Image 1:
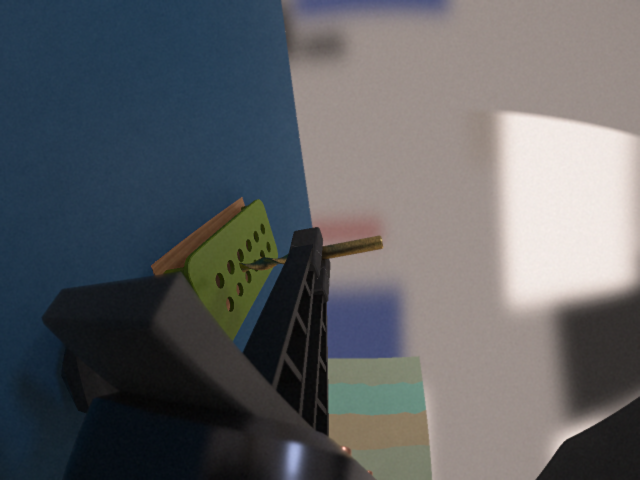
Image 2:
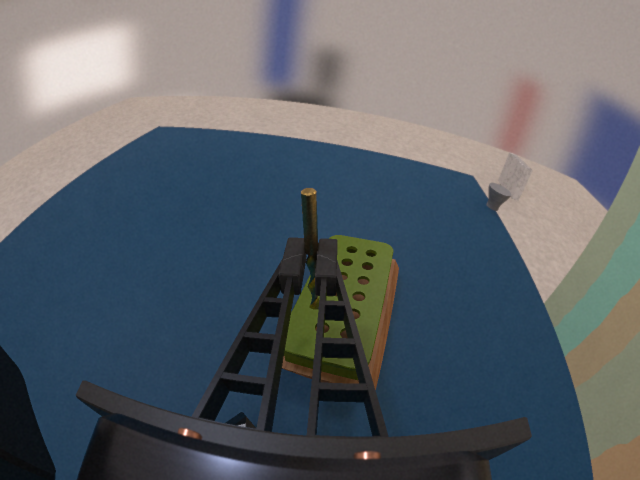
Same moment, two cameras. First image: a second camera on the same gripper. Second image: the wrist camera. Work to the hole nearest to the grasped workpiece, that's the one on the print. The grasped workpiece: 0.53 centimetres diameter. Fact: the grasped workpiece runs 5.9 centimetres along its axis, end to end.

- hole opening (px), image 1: [220, 280]
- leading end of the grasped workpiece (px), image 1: [241, 267]
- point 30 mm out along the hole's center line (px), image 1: [282, 272]
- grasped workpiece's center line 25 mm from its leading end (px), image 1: [297, 257]
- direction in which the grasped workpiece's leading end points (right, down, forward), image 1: [-0.96, 0.19, 0.19]
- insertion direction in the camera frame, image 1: [-0.97, 0.16, 0.19]
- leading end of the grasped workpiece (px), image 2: [315, 307]
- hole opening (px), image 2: [322, 327]
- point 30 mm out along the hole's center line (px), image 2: [321, 284]
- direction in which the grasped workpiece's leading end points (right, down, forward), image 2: [0.02, 0.81, 0.58]
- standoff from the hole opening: 11.9 mm
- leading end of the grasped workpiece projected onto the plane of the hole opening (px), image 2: [315, 322]
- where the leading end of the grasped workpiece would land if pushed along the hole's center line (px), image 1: [218, 271]

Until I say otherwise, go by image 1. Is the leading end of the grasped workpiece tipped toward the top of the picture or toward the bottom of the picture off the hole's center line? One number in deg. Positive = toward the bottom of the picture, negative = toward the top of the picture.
+1

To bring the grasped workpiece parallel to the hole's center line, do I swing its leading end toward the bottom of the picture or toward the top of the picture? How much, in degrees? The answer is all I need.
1° up

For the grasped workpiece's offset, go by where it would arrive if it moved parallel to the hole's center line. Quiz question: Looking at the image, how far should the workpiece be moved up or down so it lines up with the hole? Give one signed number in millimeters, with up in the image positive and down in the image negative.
-4.3 mm

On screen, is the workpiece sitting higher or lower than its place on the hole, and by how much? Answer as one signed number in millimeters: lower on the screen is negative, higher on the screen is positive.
+4.3 mm
